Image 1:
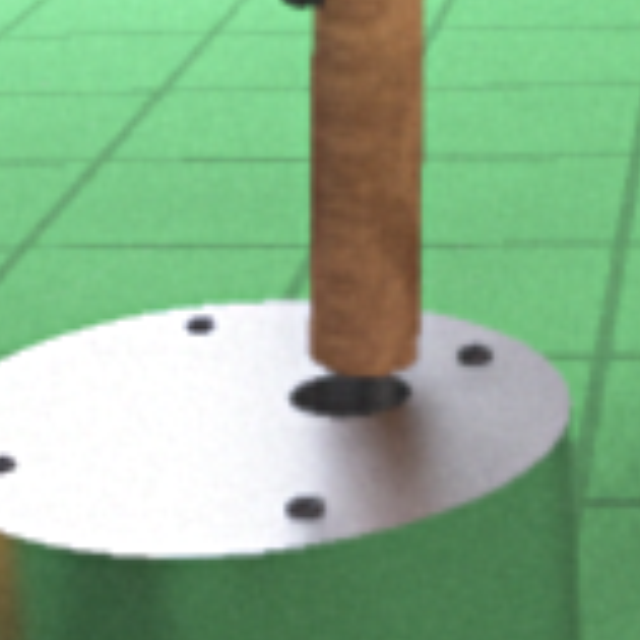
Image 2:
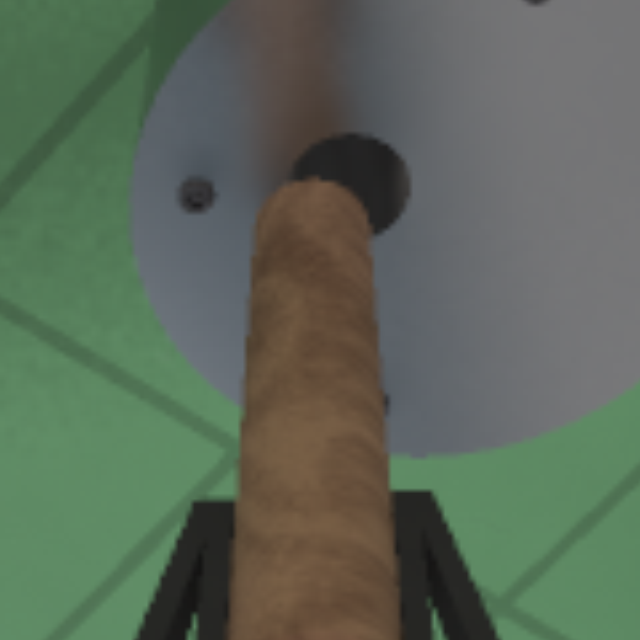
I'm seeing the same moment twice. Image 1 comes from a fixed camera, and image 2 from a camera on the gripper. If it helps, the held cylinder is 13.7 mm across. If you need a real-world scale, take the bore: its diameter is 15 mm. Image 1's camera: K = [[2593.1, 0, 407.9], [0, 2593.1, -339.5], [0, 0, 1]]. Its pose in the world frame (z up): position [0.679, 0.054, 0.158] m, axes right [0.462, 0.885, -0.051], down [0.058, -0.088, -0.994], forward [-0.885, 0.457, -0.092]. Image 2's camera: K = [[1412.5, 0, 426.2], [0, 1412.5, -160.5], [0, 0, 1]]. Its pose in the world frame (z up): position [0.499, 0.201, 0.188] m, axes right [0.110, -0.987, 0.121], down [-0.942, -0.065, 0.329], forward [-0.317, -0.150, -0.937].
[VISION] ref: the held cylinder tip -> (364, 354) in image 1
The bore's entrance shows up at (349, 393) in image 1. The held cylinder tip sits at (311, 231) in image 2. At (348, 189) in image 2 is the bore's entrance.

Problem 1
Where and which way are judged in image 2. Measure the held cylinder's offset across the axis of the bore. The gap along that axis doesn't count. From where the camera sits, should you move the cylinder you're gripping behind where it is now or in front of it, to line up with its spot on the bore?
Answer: In front

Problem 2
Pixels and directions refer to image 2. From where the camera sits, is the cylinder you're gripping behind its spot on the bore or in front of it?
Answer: Behind

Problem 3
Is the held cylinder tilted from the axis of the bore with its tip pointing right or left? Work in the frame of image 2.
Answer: right

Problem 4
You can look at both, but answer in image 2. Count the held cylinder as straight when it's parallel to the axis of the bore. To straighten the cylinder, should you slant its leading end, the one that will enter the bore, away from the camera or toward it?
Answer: toward

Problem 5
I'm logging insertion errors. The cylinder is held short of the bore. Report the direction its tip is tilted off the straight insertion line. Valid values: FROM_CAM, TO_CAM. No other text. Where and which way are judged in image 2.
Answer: FROM_CAM

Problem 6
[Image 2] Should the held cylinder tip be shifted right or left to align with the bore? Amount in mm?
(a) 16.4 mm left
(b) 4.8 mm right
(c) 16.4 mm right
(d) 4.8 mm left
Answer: b

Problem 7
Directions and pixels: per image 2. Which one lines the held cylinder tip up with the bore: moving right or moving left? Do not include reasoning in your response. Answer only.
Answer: right

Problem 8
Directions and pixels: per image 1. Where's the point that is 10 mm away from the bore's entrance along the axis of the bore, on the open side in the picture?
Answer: (345, 313)

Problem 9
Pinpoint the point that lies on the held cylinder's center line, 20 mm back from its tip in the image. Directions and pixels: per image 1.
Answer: (366, 195)

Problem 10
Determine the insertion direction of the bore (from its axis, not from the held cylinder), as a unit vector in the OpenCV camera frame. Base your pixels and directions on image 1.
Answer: [0.05, 0.99, 0.09]

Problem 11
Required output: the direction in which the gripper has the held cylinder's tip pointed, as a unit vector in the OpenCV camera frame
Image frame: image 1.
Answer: [-0.01, 0.99, 0.12]

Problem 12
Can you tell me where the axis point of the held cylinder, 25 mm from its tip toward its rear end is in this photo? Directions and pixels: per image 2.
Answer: (312, 364)

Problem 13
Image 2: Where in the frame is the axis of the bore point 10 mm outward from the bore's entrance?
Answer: (354, 238)

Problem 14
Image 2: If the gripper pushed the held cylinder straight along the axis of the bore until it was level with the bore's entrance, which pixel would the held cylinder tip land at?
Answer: (310, 217)

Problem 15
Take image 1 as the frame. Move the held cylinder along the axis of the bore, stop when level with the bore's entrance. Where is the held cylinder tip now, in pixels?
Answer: (365, 376)
